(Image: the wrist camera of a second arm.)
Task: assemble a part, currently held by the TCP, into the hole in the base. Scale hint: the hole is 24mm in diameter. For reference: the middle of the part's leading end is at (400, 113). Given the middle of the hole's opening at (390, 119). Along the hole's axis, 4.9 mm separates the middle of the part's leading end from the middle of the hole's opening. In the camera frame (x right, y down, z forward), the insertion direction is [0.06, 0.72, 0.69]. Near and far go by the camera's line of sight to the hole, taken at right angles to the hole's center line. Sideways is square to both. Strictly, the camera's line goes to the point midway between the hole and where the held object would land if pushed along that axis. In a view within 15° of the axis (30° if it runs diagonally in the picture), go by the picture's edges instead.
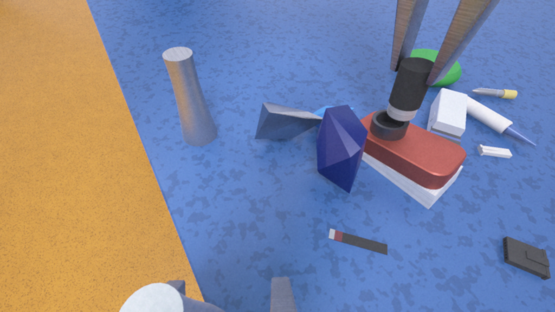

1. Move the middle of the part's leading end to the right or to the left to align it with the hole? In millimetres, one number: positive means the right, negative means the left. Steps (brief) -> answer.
Tip at (400, 113), hole at (390, 119)
Gap along the axis ≈ 4.9 mm
Pushed straight in, it lands at (398, 117)
Its miss has a component of 7.6 px to the right
Scale that way ≈ 1.2 px/mm
Offset = 7.6 / 1.2 = 6.3 mm
Answer: -6.3
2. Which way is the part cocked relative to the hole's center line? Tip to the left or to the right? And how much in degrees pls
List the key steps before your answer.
Tip at (400, 113)
30 mm back along its center line: (411, 83)
If it were straight, that would be at (410, 82)
The difference has a component of 1.3 px to the right
At about 1.36 px/mm, that's 1.3 / 1.36 = 1.0 mm
Its tail end leans asin(1.0 / 30) = 2° that way, so its tip points to the left
Answer: 2° left
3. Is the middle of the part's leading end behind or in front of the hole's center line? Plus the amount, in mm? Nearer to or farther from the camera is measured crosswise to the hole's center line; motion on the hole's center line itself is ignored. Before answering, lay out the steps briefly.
Tip at (400, 113), hole at (390, 119)
Gap along the axis ≈ 4.9 mm
Pushed straight in, it lands at (398, 117)
Its miss has a component of 3.0 px away from the viewer
Scale that way ≈ 0.63 px/mm
Offset = 3.0 / 0.63 = 4.8 mm
Answer: 4.8 mm behind
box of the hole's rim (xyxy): [376, 111, 404, 127]
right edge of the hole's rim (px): (404, 122)
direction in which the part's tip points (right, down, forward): [0.04, 0.70, 0.71]
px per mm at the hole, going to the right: 1.2
